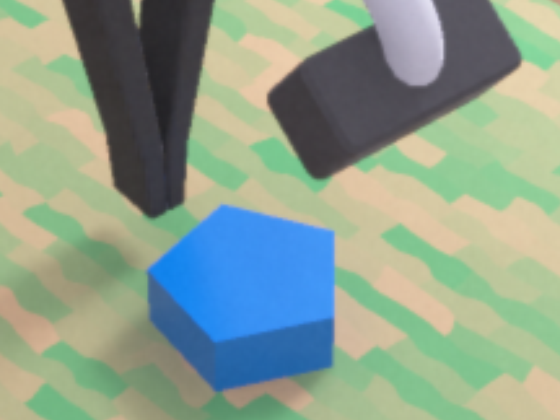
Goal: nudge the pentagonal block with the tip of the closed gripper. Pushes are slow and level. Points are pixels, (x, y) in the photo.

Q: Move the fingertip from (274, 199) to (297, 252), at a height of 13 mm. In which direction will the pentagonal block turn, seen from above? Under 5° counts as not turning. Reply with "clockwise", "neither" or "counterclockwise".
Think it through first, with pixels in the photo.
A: In the photo, it goes mostly down.
The center of mass is at (250, 296). Projected to the push's height, it's at (250, 289).
The push's line passes right of the center of mass.
Pushing down, right of the center of mass, turns it clockwise.
Answer: clockwise
